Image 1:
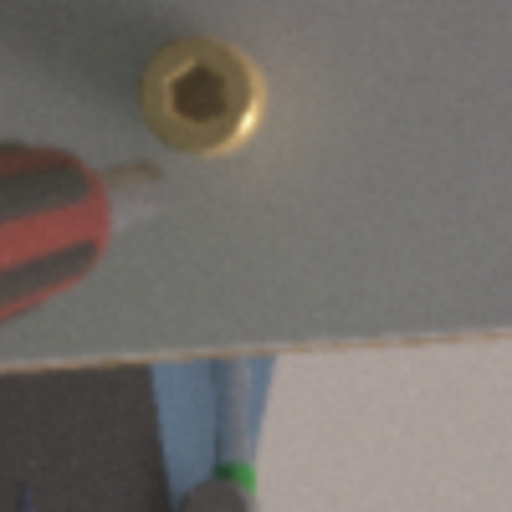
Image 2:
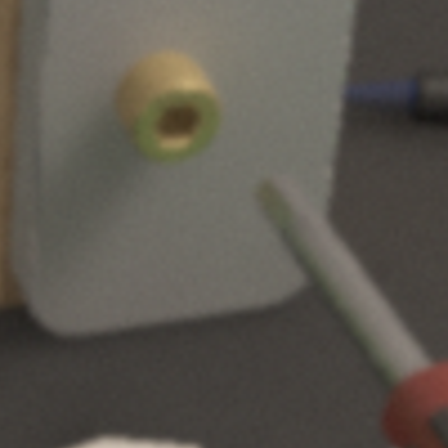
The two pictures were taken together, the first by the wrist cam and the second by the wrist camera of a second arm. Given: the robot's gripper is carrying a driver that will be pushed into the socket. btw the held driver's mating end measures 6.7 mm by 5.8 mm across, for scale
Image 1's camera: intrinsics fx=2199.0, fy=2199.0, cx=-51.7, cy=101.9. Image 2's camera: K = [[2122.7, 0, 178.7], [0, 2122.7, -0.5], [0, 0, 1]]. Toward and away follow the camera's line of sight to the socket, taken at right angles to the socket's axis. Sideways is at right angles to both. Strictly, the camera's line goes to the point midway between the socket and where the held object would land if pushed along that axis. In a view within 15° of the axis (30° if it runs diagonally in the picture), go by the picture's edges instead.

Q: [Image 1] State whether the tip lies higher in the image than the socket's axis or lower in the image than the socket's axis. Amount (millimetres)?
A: 11 mm lower
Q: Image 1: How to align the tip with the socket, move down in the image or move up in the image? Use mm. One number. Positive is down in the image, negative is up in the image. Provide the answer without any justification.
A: -11
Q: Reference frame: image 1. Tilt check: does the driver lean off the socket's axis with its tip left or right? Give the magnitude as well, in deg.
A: 1.2 degrees right
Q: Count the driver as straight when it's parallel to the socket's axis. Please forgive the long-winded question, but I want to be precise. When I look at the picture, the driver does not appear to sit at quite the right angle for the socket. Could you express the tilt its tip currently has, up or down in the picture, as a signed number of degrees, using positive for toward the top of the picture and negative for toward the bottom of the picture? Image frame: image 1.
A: +3.7°
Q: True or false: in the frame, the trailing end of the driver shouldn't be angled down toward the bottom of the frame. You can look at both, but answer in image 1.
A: True
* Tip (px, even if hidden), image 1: (144, 189)
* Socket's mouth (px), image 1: (196, 94)
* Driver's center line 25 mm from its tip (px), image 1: (93, 203)
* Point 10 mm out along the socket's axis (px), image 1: (181, 90)
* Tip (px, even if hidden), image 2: (273, 189)
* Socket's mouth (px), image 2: (178, 125)
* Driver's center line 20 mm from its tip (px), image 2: (334, 274)
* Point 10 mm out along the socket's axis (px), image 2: (201, 163)
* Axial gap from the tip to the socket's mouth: 12 mm
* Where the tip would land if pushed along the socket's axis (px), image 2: (244, 144)
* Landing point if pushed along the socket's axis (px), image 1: (162, 189)
